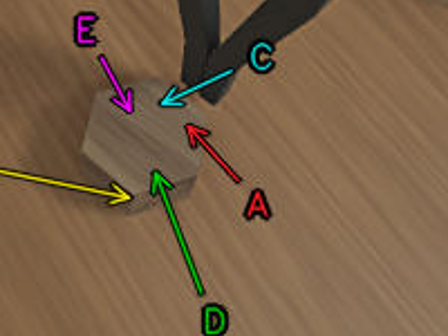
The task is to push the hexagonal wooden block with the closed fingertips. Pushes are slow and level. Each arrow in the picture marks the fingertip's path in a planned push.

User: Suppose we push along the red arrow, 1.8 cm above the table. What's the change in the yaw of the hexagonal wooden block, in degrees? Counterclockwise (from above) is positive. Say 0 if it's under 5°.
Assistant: 30
